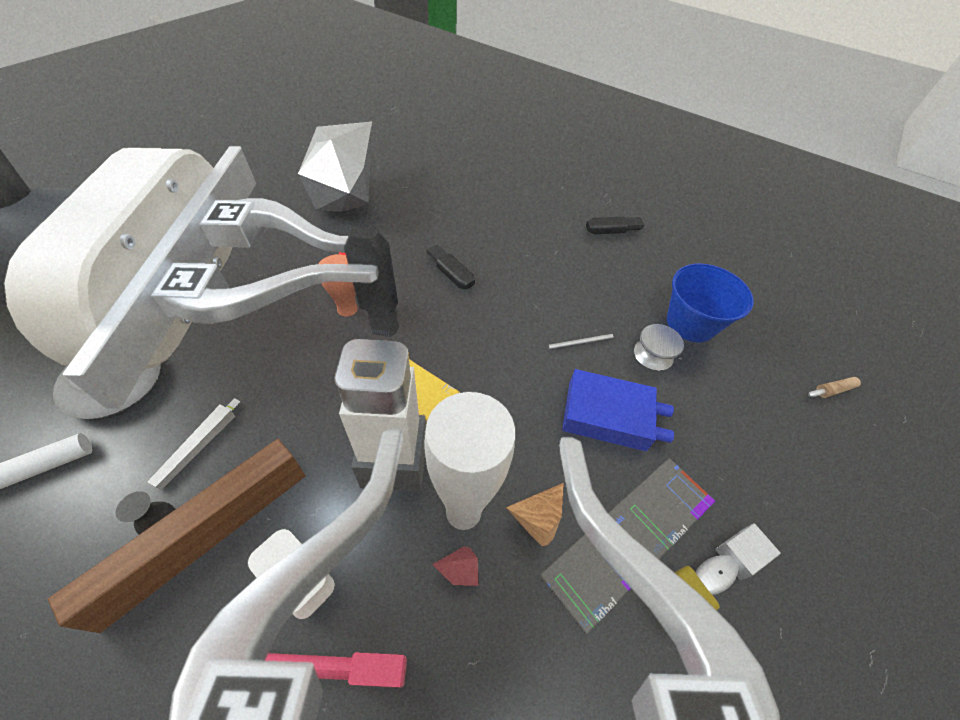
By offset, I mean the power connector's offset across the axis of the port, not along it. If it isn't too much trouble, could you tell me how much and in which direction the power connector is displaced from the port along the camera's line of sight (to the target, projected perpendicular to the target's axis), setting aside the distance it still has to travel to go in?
20.0 mm away from the camera
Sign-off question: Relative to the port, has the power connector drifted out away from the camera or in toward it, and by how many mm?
Out away from the camera, 20.0 mm
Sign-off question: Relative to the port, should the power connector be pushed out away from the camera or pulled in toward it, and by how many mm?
In toward the camera, 20.0 mm
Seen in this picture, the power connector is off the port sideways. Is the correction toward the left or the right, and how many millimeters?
Toward the left, 10.5 mm
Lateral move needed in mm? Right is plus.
-10.5 mm
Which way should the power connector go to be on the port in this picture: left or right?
left
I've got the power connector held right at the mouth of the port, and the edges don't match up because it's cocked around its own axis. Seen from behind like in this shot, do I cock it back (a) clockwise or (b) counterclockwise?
b
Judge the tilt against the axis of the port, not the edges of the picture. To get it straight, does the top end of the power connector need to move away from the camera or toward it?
Toward
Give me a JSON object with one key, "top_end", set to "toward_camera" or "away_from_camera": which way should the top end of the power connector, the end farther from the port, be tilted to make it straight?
{"top_end": "toward_camera"}
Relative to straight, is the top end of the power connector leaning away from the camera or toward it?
It leans 1.7 degrees away from the camera.
